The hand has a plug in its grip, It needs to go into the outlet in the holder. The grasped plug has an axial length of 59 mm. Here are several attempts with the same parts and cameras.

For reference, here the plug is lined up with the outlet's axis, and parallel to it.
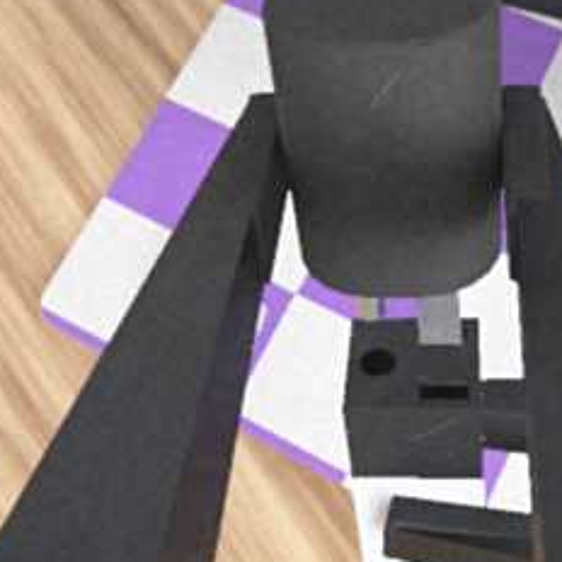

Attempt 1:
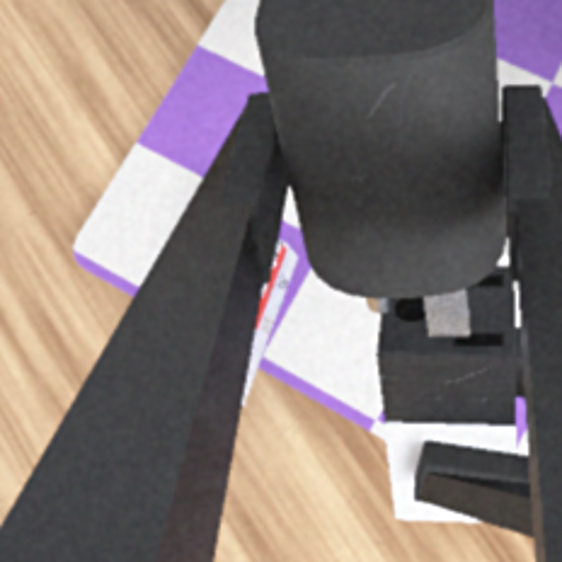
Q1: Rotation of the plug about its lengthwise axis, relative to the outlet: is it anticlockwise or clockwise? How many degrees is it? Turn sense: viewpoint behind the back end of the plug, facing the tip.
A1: 2° anticlockwise

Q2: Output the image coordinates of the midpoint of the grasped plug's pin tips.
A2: [417, 302]

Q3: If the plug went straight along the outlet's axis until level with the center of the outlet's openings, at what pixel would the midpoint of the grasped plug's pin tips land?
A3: [419, 321]

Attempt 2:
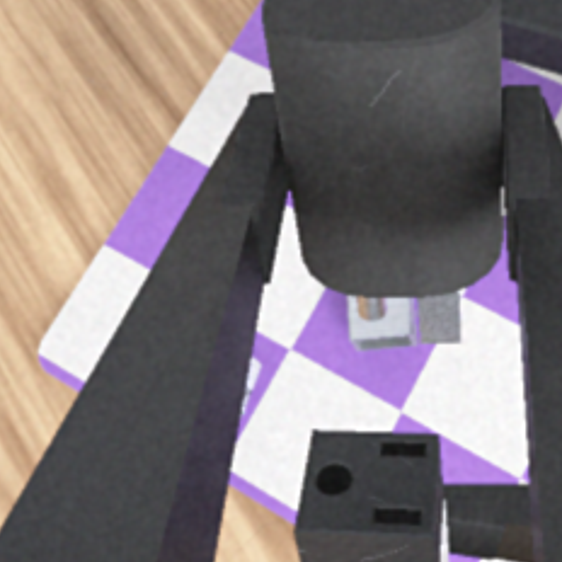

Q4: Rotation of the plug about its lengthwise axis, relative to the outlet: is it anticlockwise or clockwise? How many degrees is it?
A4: 2° anticlockwise

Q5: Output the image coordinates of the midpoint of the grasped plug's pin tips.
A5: [409, 311]

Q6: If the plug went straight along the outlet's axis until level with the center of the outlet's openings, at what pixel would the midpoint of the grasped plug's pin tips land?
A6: [418, 416]

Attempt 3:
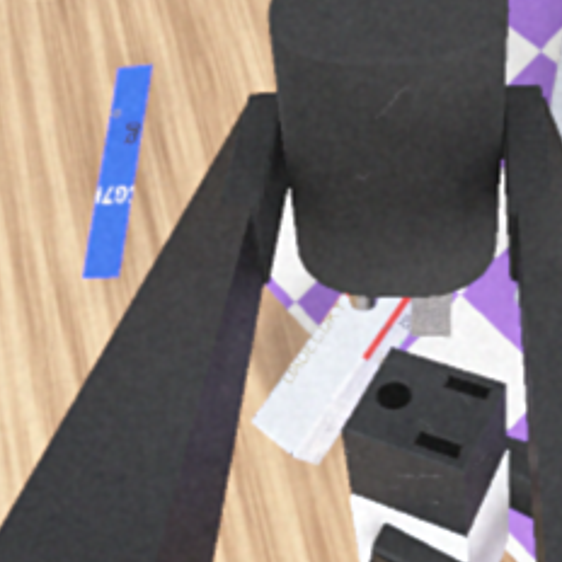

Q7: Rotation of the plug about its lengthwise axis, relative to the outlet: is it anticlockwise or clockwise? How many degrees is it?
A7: 23° anticlockwise

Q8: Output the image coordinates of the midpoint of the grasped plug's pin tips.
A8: [400, 302]

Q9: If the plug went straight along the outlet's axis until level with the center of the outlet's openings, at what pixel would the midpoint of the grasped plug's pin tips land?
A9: [408, 387]
